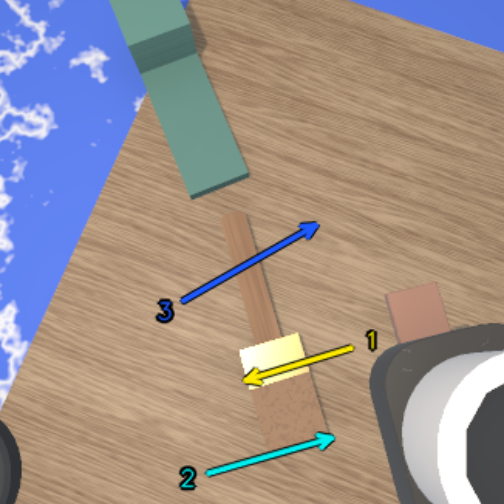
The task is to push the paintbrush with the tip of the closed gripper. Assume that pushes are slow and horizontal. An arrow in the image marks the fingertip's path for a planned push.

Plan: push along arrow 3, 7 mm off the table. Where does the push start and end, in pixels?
From (183, 300) to (315, 225)

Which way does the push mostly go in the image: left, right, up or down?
right

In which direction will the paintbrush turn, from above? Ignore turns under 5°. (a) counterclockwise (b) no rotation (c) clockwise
c
